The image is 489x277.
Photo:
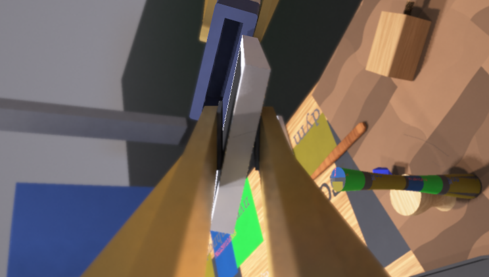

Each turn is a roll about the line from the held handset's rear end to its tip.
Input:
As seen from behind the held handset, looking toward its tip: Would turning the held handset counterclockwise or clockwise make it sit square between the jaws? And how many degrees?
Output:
Counterclockwise, 11°

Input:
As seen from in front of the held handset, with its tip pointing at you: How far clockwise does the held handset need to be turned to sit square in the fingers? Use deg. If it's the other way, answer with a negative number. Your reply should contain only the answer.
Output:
11

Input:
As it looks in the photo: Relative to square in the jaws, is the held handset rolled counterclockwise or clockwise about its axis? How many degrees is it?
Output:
Clockwise, 11°

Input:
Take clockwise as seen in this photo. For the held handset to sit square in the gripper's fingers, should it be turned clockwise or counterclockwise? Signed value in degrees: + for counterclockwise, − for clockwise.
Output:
11
